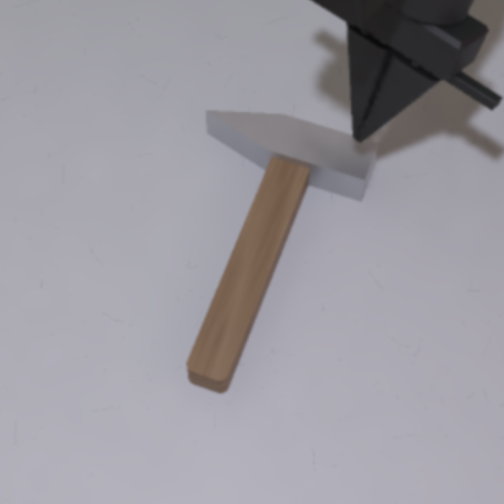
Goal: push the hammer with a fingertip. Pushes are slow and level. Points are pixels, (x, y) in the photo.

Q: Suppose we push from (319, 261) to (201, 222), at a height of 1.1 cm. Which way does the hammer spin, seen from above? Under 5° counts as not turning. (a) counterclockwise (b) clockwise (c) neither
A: b
